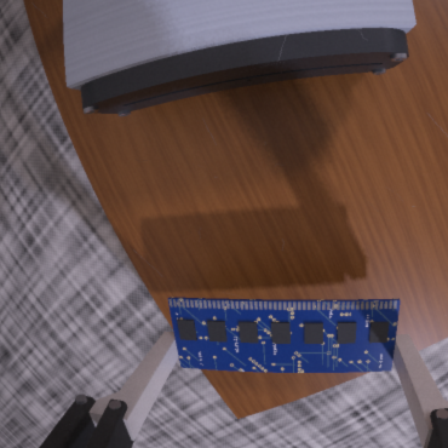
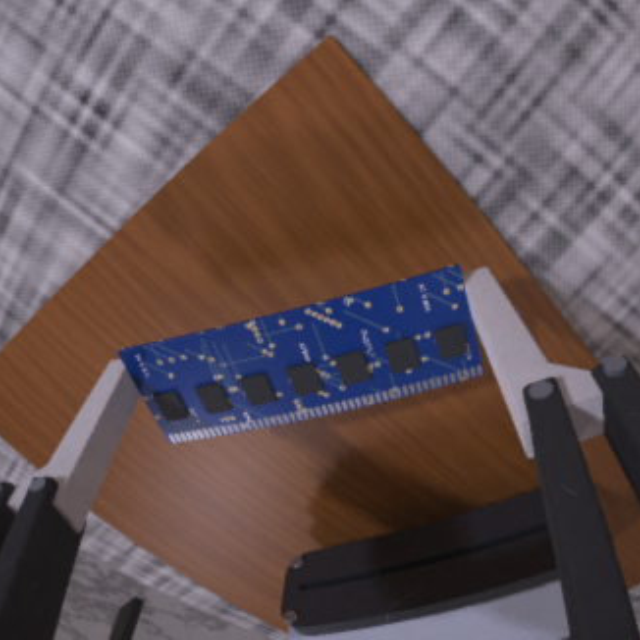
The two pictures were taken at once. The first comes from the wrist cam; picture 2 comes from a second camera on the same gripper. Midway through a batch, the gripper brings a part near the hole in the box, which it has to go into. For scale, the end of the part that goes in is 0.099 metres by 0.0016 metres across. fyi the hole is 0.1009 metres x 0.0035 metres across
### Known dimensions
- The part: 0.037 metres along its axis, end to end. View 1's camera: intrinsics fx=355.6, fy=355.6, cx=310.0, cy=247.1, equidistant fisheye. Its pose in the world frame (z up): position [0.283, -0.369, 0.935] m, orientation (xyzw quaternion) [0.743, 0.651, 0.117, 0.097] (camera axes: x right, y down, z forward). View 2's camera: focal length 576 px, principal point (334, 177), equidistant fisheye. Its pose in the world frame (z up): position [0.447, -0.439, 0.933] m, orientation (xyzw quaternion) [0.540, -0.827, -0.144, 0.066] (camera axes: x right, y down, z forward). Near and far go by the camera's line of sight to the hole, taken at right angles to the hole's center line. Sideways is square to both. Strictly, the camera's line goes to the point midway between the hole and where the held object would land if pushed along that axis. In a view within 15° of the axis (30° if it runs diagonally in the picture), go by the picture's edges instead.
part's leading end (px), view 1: (281, 300)
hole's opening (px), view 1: (247, 77)
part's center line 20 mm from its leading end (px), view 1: (282, 341)
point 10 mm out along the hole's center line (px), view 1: (250, 103)
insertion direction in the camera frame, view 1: [-0.12, -0.95, -0.30]
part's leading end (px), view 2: (319, 415)
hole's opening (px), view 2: (417, 563)
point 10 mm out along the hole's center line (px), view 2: (409, 551)
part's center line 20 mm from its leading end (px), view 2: (297, 363)
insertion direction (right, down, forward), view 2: [0.41, 0.87, 0.27]
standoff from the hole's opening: 88.5 mm
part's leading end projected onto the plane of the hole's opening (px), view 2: (417, 565)
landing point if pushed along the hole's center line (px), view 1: (247, 77)
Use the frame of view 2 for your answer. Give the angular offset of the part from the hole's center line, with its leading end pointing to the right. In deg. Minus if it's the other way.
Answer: -6.5
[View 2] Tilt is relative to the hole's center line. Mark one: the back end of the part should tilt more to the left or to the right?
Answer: left
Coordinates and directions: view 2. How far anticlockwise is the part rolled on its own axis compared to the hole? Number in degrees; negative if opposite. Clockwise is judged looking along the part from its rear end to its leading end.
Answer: 2.7
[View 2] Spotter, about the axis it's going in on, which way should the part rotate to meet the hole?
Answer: Clockwise
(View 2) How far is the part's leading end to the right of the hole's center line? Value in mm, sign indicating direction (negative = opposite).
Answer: -0.4
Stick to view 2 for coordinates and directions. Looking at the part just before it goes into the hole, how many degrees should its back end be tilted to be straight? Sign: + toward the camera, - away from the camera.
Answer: -2.9°
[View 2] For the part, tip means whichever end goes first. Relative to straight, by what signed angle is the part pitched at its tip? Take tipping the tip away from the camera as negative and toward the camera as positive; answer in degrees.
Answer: -2.9°
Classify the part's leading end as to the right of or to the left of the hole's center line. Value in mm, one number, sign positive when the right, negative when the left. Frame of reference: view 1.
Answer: 0.0
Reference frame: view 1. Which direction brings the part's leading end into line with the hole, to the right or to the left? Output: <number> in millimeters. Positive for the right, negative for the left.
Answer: 0.0
